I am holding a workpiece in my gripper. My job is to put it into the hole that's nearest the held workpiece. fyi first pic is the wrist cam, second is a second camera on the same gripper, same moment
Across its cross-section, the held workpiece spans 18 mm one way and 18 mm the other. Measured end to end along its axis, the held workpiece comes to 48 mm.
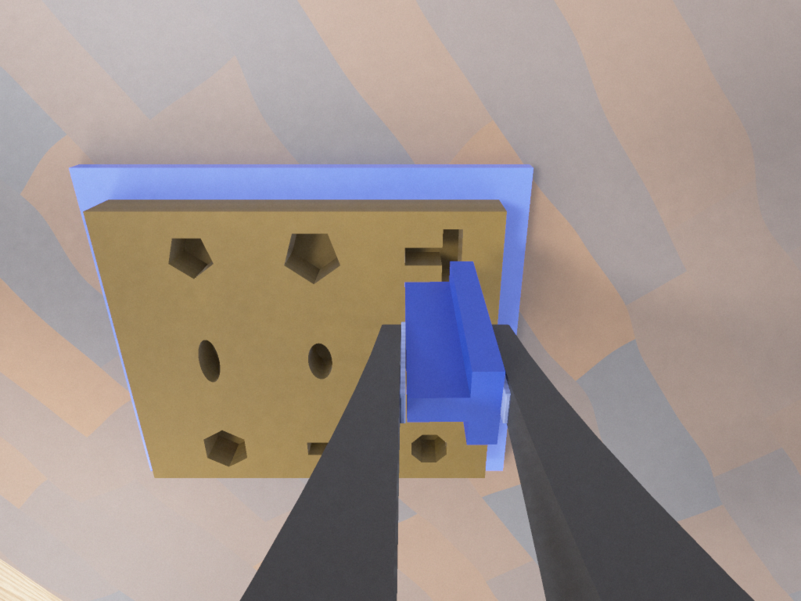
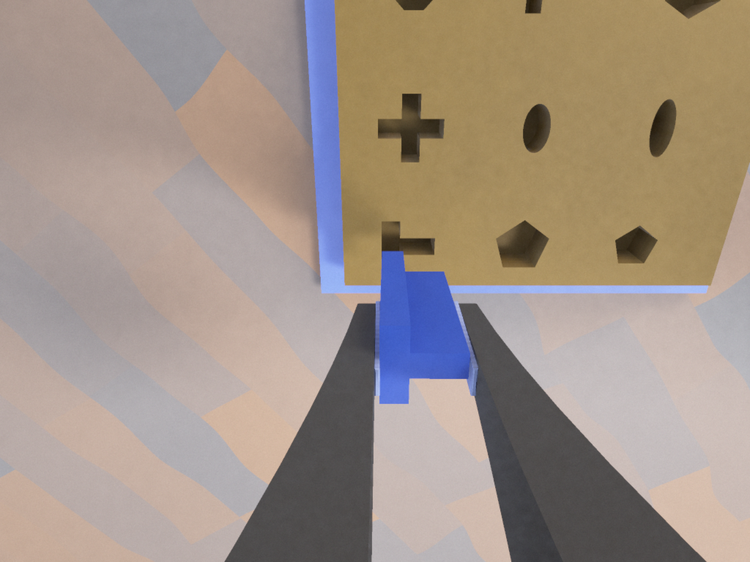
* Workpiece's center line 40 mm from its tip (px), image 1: (450, 382)
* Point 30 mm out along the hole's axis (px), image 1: (438, 295)
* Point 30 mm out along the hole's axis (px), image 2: (413, 283)
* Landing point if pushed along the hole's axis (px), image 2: (408, 247)
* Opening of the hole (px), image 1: (433, 256)
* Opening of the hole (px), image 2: (408, 246)
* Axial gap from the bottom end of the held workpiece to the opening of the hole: 27.7 mm
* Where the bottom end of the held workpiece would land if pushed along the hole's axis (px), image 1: (433, 256)
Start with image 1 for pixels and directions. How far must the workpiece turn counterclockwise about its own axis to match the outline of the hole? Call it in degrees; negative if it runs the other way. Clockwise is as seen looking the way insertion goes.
0
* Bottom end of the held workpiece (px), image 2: (412, 280)
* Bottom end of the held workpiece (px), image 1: (438, 291)
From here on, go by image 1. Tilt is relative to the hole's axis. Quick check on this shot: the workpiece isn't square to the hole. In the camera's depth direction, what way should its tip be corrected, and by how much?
Away from the camera, 4°
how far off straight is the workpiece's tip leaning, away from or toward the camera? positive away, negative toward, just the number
-4°
